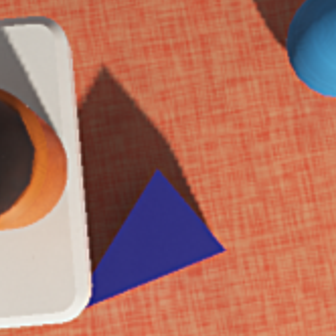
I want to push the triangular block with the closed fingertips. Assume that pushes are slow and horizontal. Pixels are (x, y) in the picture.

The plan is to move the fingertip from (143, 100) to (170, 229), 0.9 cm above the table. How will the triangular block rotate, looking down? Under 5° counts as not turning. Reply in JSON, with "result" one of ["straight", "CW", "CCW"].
{"result": "CW"}
